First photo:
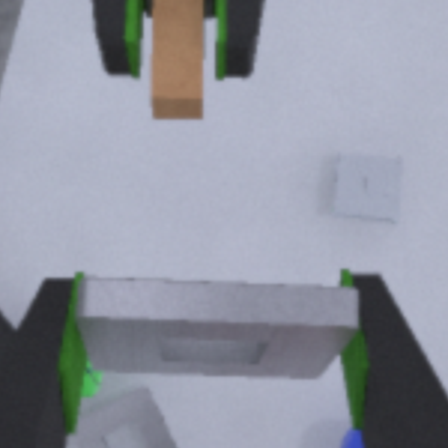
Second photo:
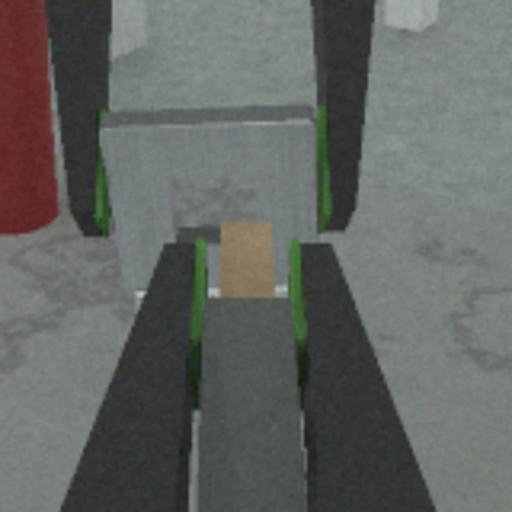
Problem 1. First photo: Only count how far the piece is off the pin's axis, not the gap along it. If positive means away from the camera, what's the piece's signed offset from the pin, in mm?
+12.5 mm

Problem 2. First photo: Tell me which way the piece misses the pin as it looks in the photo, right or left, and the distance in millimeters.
Right, 5.0 millimeters

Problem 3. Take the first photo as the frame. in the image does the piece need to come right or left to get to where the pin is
left

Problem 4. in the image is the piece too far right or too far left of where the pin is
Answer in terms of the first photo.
too far right

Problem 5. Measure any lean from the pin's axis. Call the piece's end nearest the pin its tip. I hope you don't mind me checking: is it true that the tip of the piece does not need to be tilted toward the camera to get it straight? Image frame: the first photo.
No

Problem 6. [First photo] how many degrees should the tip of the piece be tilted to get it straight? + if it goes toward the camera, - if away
+2°
